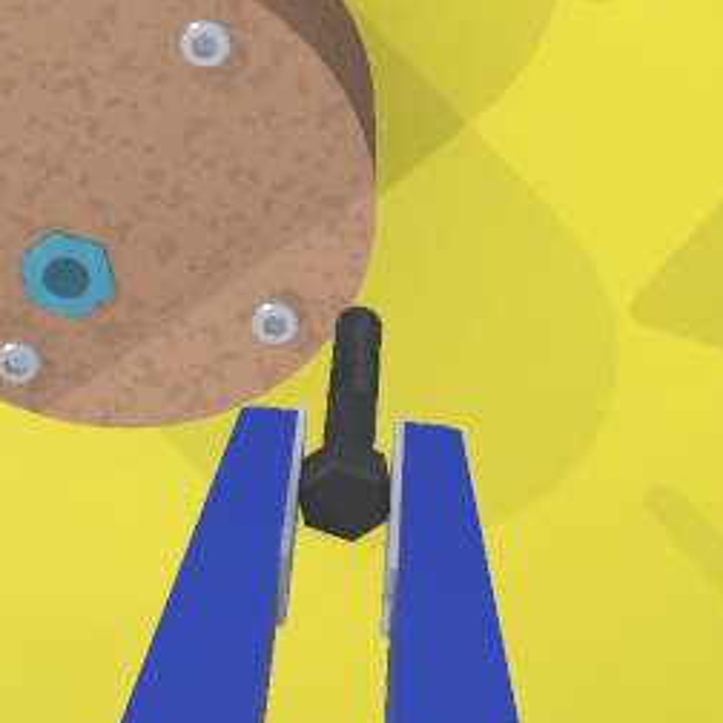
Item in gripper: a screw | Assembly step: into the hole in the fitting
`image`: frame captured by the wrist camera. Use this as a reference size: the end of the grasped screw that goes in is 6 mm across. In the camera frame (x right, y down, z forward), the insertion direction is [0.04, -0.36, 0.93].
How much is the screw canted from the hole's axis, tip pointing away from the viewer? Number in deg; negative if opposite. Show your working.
Tip at [359, 324]
30 mm back along its center line: [345, 484]
If it were straight, that would be at [358, 484]
The difference has a component of 2.3 px away from the viewer
At about 7.66 px/mm, that's 2.3 / 7.66 = 0.3 mm
Its back end leans asin(0.3 / 30) = 1° that way, so its tip points toward the viewer
Final answer: -1
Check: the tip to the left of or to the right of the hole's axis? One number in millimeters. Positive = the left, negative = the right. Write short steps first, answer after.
Tip at [359, 324], hole at [65, 278]
Gap along the axis ≈ 6.8 mm
Pushed straight in, it lands at [359, 295]
Its miss has a component of 291.3 px to the right
Scale that way ≈ 7.61 px/mm
Offset = 291.3 / 7.61 = 38.3 mm
Final answer: -38.3
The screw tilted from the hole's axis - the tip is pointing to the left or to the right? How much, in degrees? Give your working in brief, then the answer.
Tip at [359, 324]
30 mm back along its center line: [345, 484]
If it were straight, that would be at [358, 484]
The difference has a component of 12.6 px to the left
At about 9.37 px/mm, that's 12.6 / 9.37 = 1.3 mm
Its back end leans asin(1.3 / 30) = 2° that way, so its tip points to the right
Final answer: right, 2°
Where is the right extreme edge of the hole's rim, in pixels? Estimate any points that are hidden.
[89, 282]
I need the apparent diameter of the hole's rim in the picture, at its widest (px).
48 px
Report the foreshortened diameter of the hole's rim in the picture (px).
41 px
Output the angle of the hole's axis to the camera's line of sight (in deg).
34°
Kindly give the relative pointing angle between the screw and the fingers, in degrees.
10°
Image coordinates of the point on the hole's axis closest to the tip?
[55, 307]
